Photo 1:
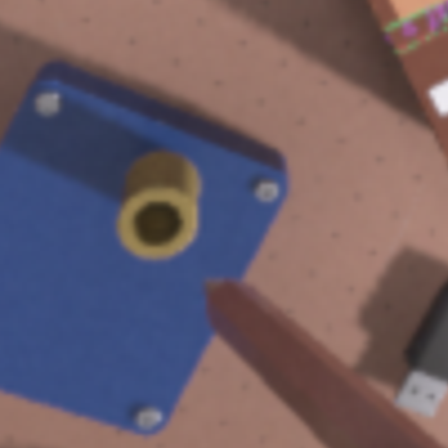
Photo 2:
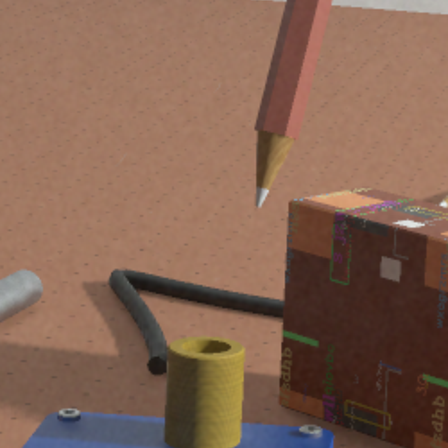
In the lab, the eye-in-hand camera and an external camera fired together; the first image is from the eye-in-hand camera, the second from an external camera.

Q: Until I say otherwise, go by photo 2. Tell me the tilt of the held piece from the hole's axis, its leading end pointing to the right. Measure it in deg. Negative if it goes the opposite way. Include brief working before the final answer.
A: Leading end at (257, 206)
30 mm back along its center line: (289, 81)
If it were straight, that would be at (264, 78)
The difference has a component of 25.9 px to the right
At about 4.41 px/mm, that's 25.9 / 4.41 = 5.9 mm
Its rear end leans asin(5.9 / 30) = 11° that way, so its leading end points to the left
Answer: -11

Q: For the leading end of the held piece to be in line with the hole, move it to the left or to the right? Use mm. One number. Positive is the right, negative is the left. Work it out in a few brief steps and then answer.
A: Leading end at (257, 206), hole at (206, 346)
Gap along the axis ≈ 32.3 mm
Pushed straight in, it lands at (251, 342)
Its miss has a component of 44.8 px to the right
Scale that way ≈ 4.39 px/mm
Offset = 44.8 / 4.39 = 10.2 mm
Answer: -10.2

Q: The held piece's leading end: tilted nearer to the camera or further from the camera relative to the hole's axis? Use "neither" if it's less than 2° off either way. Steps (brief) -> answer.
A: If it were straight, the held piece would be seen about 77° from end-on
It's seen about 93° from end-on
Its rear end leans 93 - 77 = 16° further from the camera, so its leading end points nearer to the camera
Answer: Nearer

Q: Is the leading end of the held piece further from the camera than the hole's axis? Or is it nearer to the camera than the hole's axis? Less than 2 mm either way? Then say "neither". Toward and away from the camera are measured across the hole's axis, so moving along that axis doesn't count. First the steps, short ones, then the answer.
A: Photo 2: leading end at (257, 206), hole at (206, 346)
Photo 1: leading end at (206, 282), hole at (157, 223)
Let g be the gap along the axis, d the offset away from photo 2's camera, and s the offset to the right in photo 2
s ≈ 10.2 mm
In photo 2 it looks 32.3 mm out along the axis: 0.96 g + 0.28 d = 32.3
In photo 1 it looks 11.1 mm out along the axis: 0.42 g - 0.89 d + 0.18 s = 11.1
Solving: g = 32.2 mm, d = 4.8 mm
Answer: Further
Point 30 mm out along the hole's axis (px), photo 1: (149, 287)
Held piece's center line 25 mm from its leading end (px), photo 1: (242, 315)
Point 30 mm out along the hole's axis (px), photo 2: (212, 219)
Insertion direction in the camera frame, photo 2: [-0.08, 0.98, 0.18]
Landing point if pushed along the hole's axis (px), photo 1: (208, 215)

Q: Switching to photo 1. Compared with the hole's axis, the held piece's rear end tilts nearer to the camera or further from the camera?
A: Nearer

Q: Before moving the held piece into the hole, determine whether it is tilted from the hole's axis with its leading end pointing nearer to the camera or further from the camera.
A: Further

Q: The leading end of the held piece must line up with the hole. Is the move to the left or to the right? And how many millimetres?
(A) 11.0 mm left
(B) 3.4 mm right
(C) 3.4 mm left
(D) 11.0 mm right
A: A

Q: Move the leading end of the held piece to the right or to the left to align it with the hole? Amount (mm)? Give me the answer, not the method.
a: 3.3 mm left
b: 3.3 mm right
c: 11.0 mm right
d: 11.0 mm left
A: d
